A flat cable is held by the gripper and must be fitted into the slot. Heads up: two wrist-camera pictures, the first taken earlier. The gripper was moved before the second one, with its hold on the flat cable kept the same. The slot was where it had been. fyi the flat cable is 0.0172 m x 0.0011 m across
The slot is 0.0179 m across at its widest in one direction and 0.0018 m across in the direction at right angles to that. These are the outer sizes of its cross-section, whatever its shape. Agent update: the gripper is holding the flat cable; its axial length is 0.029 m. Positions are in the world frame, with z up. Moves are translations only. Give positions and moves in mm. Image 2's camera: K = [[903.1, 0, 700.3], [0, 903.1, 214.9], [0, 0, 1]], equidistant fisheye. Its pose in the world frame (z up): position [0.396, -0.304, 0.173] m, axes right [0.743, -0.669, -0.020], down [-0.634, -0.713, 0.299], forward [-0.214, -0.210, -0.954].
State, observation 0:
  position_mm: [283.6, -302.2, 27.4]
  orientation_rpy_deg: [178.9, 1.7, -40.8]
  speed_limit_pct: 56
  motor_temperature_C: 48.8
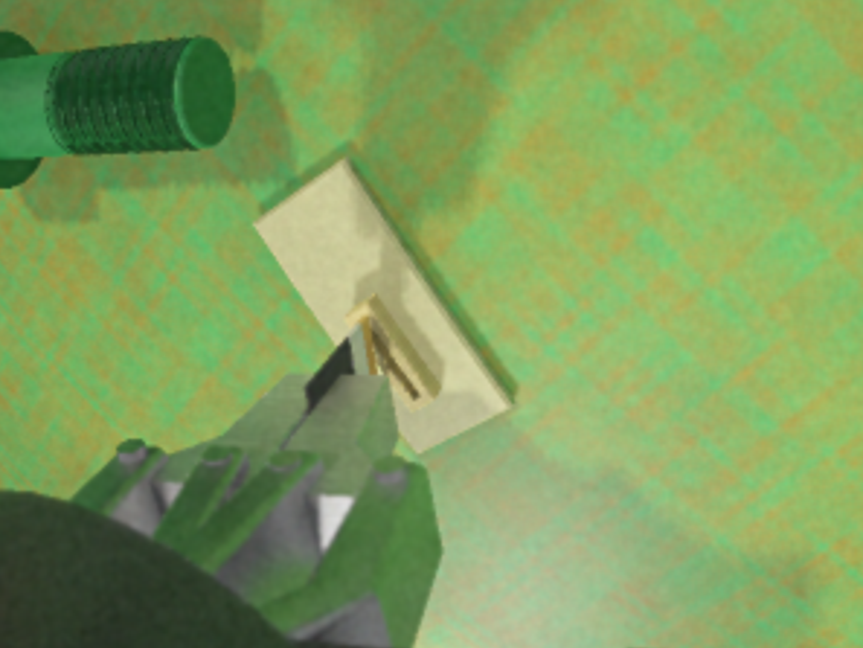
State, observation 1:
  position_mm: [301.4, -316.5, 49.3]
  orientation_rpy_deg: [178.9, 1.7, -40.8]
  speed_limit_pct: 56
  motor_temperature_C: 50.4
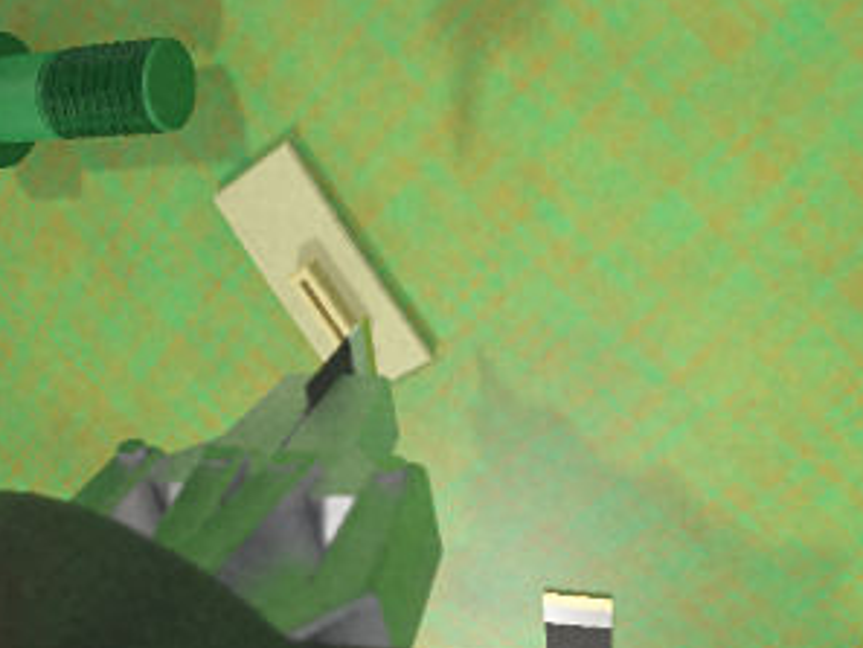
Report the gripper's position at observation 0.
[283.6, -302.2, 27.4]

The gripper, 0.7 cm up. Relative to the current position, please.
[0.0, 0.0, 7.0]
